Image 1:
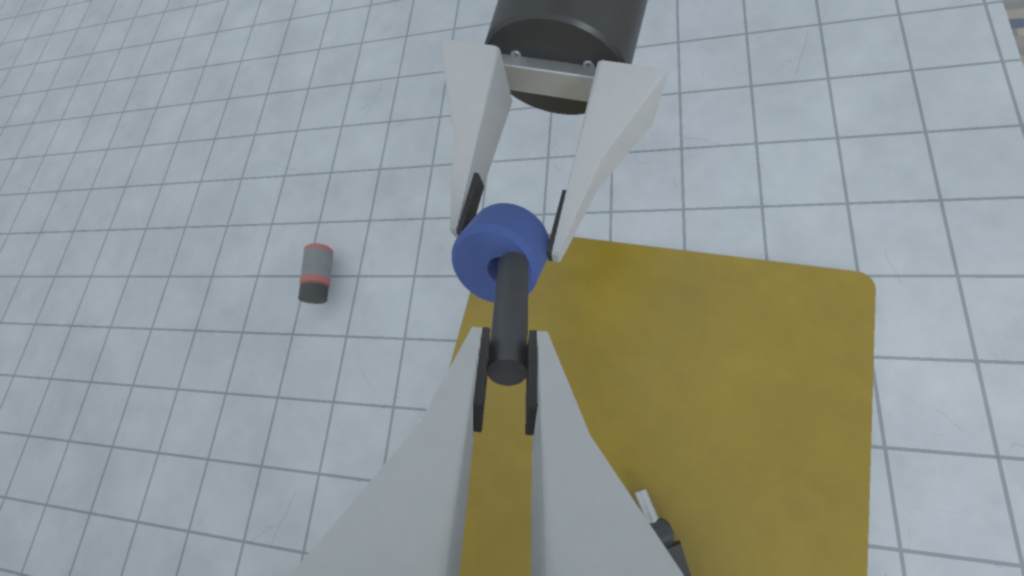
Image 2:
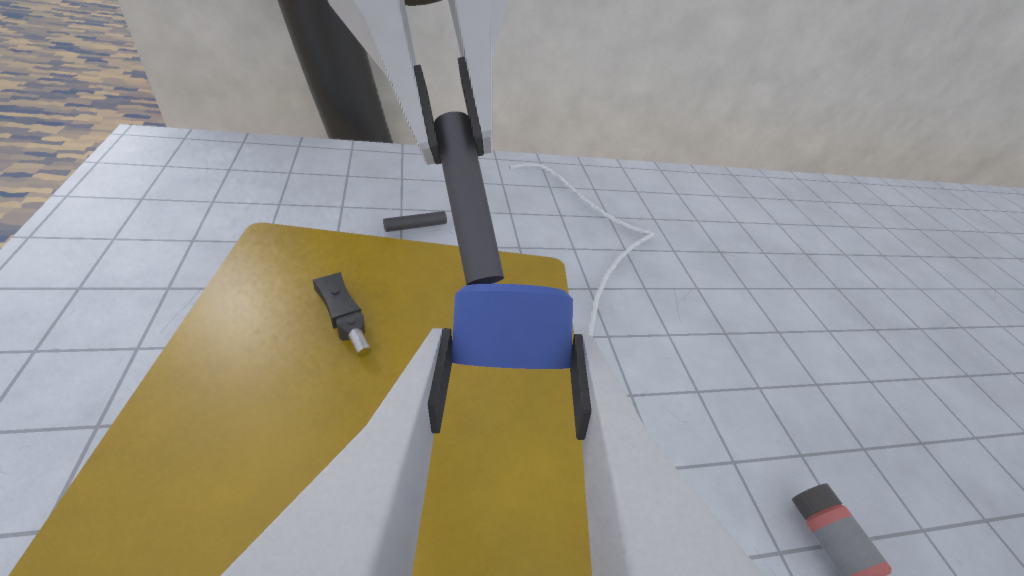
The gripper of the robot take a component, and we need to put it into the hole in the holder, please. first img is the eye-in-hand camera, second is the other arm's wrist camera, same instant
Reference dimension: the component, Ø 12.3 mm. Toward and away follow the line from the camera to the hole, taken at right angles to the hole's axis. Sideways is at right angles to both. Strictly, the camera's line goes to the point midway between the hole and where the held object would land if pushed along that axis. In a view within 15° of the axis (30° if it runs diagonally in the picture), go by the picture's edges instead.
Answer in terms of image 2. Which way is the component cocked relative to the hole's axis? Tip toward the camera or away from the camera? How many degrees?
toward, 4.7°
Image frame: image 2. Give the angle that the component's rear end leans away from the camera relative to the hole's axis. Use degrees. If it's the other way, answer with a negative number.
4.7
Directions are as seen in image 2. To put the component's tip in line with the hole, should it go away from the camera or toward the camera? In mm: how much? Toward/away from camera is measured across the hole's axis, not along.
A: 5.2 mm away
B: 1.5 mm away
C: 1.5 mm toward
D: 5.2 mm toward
A
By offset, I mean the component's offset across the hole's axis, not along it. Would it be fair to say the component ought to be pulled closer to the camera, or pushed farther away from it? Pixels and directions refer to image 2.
pushed
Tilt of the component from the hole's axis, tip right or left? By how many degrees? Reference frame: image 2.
right, 14.6°
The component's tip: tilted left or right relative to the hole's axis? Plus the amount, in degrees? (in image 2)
right, 14.6°
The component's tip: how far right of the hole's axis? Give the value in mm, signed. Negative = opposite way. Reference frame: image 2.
-5.4
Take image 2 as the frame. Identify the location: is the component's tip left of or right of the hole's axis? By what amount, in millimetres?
left, 5.4 mm
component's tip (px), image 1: (513, 264)
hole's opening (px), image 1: (501, 270)
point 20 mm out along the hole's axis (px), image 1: (485, 297)
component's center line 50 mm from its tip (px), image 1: (508, 357)
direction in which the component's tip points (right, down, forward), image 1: [0.04, -0.63, 0.78]
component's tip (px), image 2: (485, 281)
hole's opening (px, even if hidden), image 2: (501, 289)
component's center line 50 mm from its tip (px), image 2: (455, 139)
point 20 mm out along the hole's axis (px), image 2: (504, 230)
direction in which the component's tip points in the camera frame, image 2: [0.21, 0.96, -0.17]
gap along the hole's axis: 1.8 mm
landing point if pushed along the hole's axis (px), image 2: (485, 287)
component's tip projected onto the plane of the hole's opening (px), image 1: (514, 262)
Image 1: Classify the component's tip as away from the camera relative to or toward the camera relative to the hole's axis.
toward
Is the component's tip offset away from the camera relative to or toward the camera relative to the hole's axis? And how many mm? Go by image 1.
toward, 6.9 mm
